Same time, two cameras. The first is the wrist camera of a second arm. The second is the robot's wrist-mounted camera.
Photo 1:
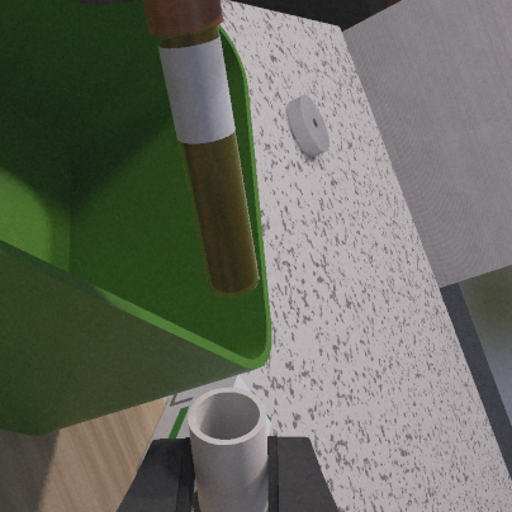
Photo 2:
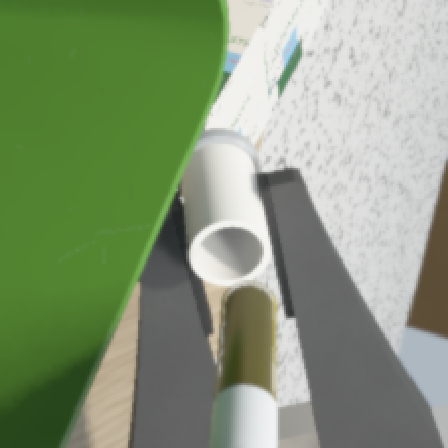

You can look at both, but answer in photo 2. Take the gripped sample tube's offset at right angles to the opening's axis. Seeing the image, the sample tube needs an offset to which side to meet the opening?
The left
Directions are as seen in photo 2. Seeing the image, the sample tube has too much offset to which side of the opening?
The right
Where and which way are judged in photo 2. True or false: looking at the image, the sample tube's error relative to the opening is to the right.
True
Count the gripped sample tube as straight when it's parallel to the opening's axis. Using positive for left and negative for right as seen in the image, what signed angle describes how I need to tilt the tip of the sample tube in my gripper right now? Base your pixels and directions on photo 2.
7°
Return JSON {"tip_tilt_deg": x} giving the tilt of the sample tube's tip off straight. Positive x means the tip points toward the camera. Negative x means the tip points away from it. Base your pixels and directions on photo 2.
{"tip_tilt_deg": -6}
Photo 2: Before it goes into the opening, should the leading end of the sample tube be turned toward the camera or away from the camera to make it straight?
toward
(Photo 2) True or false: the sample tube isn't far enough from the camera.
True
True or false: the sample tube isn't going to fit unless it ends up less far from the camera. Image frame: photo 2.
False
